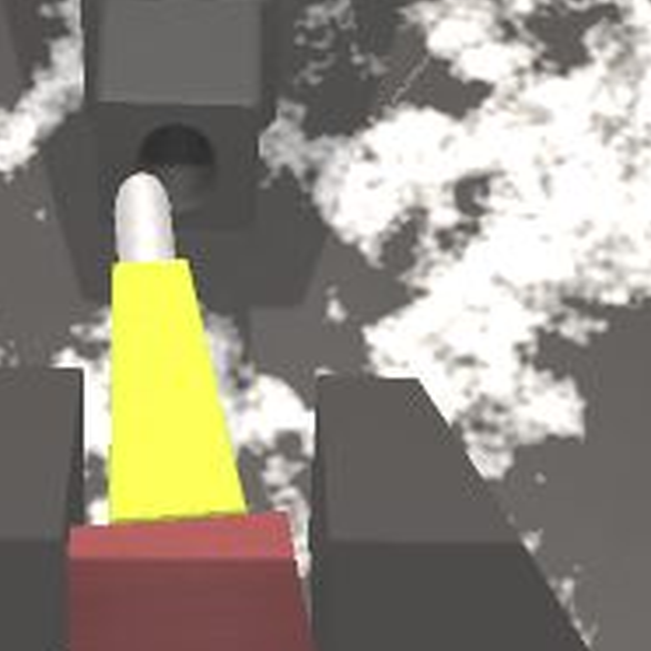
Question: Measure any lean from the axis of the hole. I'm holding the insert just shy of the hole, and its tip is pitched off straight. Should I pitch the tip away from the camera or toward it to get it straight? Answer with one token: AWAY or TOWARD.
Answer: TOWARD
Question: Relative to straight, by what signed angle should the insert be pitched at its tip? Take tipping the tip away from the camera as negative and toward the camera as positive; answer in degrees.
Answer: +2°
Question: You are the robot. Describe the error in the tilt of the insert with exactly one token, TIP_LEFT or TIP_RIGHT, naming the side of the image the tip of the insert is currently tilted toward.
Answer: TIP_LEFT
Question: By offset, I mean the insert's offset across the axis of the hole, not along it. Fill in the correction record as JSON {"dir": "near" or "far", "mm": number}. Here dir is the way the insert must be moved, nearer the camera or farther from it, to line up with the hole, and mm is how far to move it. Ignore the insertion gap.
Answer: {"dir": "near", "mm": 2.2}
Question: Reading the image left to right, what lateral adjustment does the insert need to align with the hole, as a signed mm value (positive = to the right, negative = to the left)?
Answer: +2.3 mm
